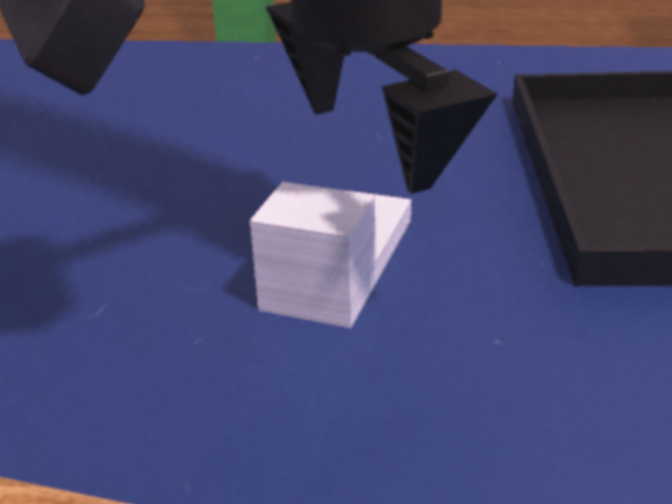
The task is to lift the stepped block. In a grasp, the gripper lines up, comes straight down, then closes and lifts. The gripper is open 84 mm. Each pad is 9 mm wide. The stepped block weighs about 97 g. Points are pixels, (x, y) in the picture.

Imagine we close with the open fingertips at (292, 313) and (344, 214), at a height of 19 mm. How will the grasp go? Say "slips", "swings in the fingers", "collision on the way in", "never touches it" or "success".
success
